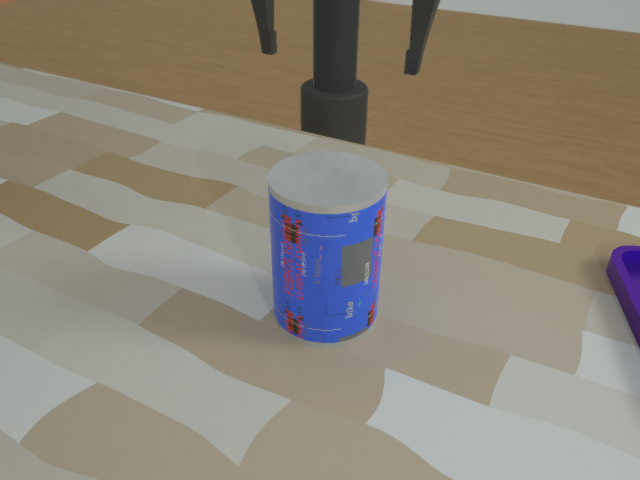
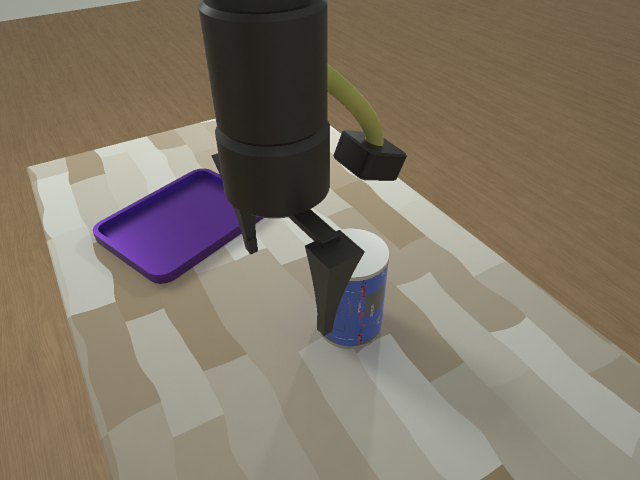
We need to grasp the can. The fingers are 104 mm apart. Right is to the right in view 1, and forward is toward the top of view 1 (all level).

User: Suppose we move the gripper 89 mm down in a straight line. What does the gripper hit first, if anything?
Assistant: Nothing
